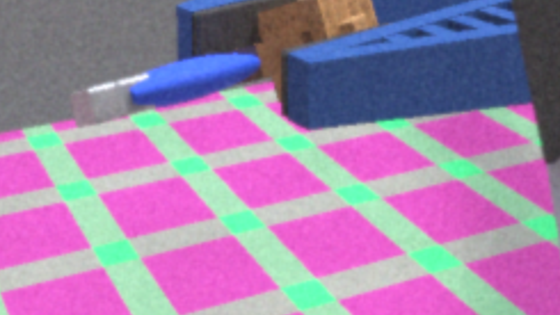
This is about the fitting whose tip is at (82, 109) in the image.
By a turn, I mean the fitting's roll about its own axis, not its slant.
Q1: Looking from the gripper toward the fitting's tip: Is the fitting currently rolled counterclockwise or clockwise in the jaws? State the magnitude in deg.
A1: clockwise, 25°
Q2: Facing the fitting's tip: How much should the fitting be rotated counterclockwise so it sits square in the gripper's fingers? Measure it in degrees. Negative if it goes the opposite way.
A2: -25
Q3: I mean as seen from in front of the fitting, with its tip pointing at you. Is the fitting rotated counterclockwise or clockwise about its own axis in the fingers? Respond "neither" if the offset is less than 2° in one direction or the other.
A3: counterclockwise
